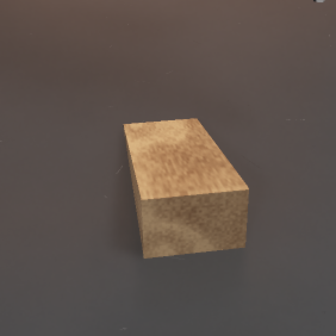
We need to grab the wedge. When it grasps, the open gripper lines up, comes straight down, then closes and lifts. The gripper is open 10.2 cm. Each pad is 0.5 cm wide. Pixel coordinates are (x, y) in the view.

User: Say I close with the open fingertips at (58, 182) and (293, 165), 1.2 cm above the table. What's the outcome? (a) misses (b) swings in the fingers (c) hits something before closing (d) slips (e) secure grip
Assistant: e
